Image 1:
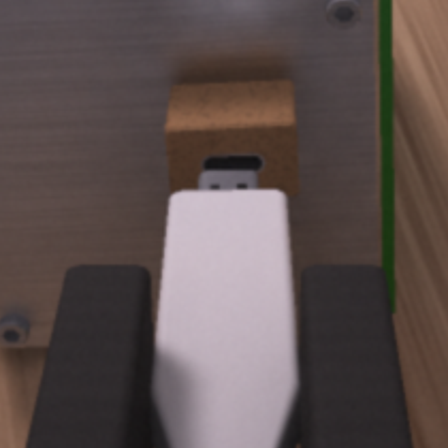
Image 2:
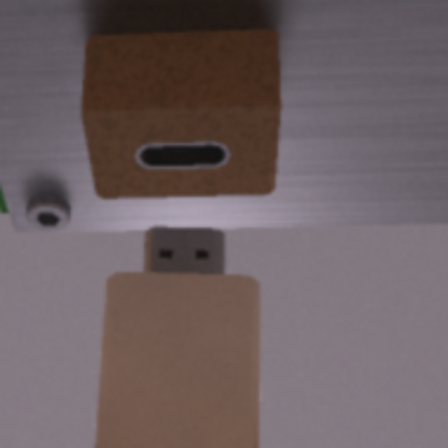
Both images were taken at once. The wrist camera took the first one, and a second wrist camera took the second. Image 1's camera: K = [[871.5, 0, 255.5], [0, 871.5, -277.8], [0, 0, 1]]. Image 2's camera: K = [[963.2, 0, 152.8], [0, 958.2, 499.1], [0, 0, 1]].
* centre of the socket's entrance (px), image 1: [232, 164]
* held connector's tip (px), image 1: [228, 177]
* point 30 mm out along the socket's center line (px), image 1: [227, 364]
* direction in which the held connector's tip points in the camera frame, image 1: [-0.02, -0.20, 0.98]
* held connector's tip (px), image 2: [185, 232]
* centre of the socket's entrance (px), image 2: [182, 155]
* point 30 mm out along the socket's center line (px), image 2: [177, 417]
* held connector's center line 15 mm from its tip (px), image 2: [180, 364]
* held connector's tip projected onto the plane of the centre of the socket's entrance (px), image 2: [186, 181]
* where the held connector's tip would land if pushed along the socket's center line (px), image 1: [229, 142]
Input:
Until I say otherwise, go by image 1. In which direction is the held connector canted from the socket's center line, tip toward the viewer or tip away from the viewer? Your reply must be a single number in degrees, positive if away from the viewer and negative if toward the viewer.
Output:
+4
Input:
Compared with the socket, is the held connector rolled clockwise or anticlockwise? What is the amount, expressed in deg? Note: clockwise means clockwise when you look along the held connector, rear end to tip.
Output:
3° clockwise
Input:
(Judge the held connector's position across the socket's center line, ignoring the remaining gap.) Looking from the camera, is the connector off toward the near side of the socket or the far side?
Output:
Near side
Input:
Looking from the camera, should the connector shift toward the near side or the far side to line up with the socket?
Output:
Far side
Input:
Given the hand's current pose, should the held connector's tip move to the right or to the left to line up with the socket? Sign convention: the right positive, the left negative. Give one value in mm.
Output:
+1
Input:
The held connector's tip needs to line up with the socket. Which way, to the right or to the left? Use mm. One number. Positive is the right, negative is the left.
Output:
+1
